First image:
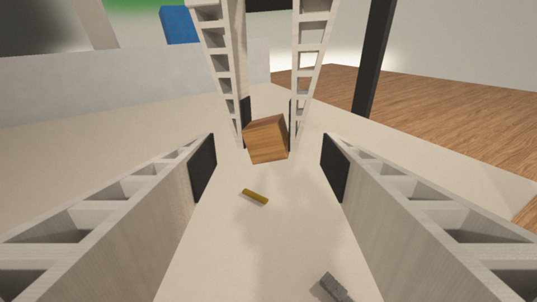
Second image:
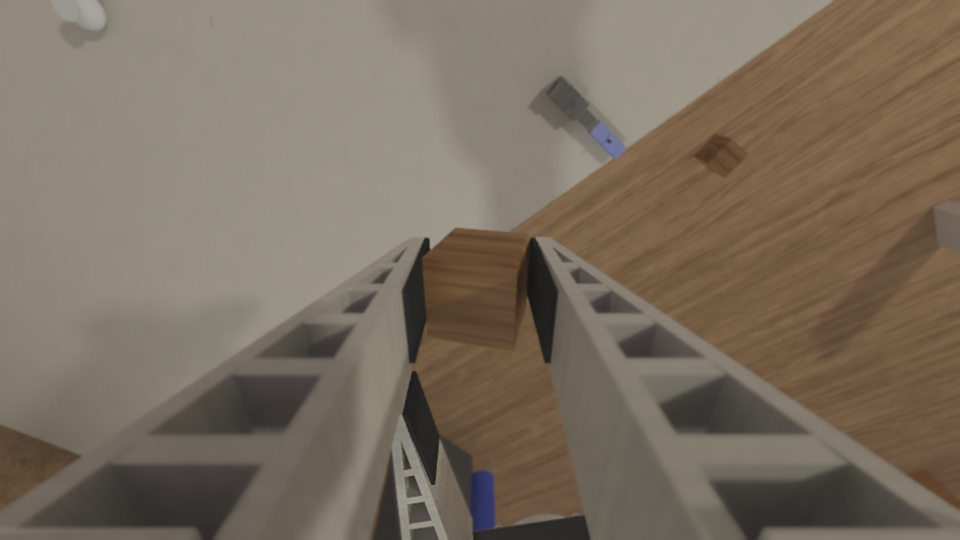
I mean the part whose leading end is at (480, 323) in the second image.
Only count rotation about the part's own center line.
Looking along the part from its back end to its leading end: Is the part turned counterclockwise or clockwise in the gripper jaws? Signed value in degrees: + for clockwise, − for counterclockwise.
+15

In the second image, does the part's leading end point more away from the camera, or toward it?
Away

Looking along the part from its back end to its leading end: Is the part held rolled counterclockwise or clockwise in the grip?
Clockwise

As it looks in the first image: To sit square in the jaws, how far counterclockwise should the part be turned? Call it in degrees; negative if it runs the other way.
-15
